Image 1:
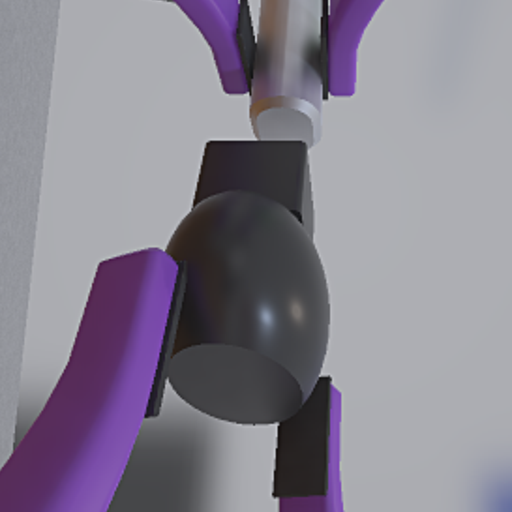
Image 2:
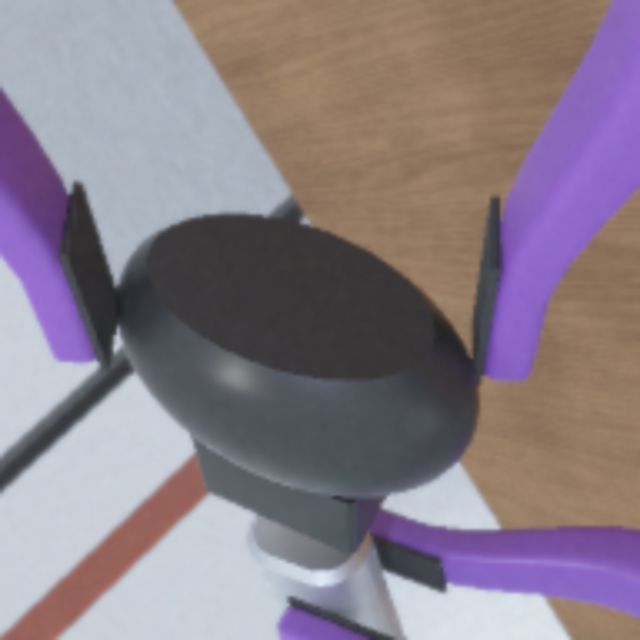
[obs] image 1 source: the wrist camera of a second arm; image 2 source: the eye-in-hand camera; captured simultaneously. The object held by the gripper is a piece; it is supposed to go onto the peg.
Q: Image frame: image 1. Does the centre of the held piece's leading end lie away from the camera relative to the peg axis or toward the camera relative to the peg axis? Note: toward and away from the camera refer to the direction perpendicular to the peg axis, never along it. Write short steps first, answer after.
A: Image 1: leading end at (264,183), peg at (285,132)
Image 2: leading end at (305,474), peg at (305,533)
Let g be the gap along the axis, d the offset away from image 1's camera, and s the offset to the right in image 1
s ≈ -4.1 mm
In image 1 it looks 12.2 mm out along the axis: 0.86 g + 0.51 d + 0.01 s = 12.2
In image 2 it looks 4.2 mm across the axis (right is positive): -0.54 d - 0.84 s = 4.2
Solving: g = 15.1 mm, d = -1.4 mm
=> Toward
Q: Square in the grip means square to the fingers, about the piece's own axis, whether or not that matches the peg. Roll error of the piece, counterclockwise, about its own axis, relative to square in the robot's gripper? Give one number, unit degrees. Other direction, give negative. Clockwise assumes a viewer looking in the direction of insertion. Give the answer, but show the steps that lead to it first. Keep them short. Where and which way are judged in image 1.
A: Across its leading end, its midline runs from (217,183) to (311,183)
Square in the fingers, that would run from (224,194) to (306,172)
So it's rolled about 23° clockwise
=> -23
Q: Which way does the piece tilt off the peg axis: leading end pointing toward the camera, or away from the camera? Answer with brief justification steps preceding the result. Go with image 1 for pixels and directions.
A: If it were straight, the piece would be seen about 64° from end-on
It's seen about 52° from end-on
Its tail end leans 64 - 52 = 12° toward the camera, so its leading end points away from the camera
=> Away
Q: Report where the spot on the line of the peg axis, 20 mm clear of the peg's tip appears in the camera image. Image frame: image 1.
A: (280,206)
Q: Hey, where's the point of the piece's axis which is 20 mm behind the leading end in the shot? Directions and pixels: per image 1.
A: (254,257)
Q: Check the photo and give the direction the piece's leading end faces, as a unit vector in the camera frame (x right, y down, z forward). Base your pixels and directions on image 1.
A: [0.04, -0.80, 0.60]
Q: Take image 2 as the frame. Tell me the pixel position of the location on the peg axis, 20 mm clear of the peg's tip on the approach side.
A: (278,472)
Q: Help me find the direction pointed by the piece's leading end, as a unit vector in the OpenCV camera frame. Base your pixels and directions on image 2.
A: [0.02, 0.41, 0.91]
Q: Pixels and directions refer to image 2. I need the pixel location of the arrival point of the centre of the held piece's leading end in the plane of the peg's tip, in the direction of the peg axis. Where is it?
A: (324,520)
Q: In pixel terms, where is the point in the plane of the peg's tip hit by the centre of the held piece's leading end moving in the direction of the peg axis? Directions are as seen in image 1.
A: (269,127)
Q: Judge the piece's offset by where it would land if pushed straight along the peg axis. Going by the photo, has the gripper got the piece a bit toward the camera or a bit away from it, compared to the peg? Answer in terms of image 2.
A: A bit away from the camera, 1.1 mm.
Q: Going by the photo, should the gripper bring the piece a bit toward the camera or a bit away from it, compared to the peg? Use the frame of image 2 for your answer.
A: A bit toward the camera, 1.1 mm.
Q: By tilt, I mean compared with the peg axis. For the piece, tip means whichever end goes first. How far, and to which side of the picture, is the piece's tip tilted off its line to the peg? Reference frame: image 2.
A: 8° to the left
